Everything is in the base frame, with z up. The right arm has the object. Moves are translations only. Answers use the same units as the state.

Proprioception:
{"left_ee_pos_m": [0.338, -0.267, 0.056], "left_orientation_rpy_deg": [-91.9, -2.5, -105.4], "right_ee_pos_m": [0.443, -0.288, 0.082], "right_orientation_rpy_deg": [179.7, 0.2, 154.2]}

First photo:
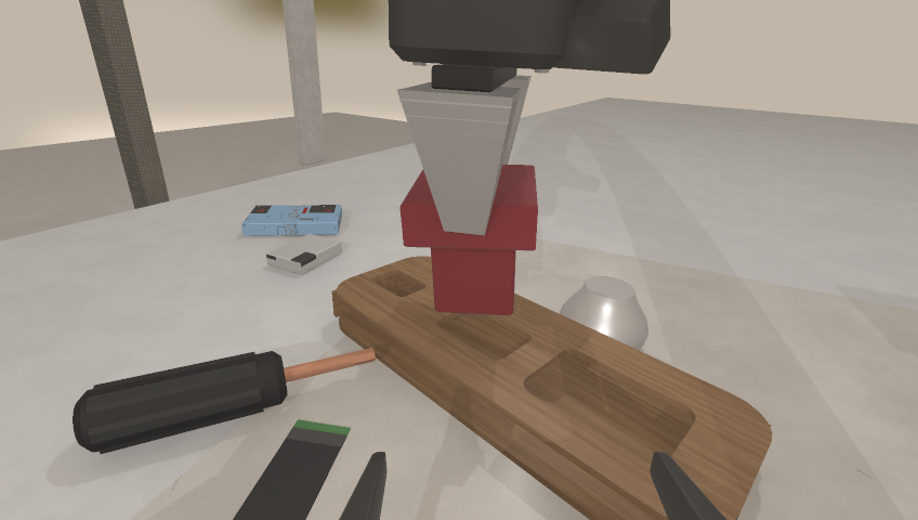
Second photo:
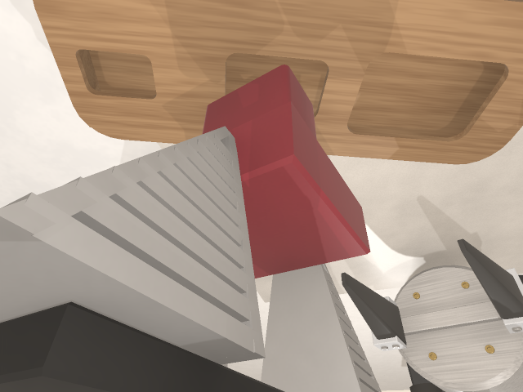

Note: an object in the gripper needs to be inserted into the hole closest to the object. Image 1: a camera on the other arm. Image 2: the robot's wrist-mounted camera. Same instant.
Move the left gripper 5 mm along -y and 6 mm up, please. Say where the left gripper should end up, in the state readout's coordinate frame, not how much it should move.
[0.338, -0.272, 0.062]
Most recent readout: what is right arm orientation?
[179.7, 0.2, 154.2]
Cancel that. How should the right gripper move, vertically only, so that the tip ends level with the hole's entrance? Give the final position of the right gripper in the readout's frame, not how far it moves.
[0.443, -0.288, 0.069]
